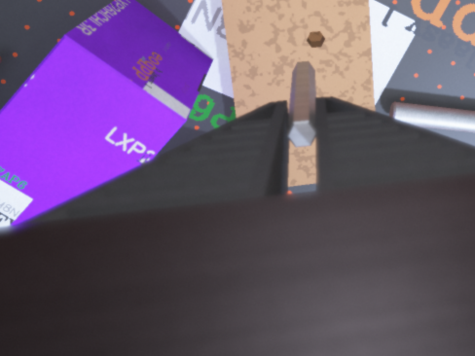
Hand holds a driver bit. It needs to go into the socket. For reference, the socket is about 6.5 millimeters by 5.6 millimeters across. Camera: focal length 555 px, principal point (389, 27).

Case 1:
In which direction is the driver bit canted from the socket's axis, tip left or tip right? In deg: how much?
right, 0.9°
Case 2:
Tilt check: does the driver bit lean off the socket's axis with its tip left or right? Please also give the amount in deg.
right, 0.9°
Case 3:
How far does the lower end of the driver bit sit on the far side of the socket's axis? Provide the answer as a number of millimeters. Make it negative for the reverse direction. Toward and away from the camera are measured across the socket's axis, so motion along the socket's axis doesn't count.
-1.9
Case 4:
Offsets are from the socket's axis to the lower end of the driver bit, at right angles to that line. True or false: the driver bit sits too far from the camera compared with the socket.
False
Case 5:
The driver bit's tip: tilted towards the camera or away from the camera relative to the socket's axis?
away
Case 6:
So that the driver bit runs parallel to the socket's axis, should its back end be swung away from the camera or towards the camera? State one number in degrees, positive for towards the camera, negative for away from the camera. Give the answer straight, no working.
-2.8
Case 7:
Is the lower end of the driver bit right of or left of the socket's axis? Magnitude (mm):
left, 4.4 mm
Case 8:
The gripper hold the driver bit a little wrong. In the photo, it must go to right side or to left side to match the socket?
Right side
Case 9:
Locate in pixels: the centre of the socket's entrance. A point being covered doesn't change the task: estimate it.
(315, 39)
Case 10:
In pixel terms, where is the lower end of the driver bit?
(303, 70)
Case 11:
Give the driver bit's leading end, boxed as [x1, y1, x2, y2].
[292, 60, 314, 80]
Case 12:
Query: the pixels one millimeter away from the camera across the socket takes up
2.8
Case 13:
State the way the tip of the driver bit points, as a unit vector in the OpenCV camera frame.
[-0.14, -0.21, 0.97]
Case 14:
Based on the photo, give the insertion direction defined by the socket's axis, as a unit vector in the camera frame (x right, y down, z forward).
[-0.16, -0.26, 0.95]
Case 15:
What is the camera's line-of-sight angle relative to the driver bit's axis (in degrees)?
16.8°
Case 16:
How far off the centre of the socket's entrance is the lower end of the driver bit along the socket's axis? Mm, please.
35.4 mm
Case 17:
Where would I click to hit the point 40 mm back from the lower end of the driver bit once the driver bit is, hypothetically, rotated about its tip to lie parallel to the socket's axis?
(306, 134)
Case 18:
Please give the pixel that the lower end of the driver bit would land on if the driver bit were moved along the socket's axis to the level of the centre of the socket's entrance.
(302, 35)
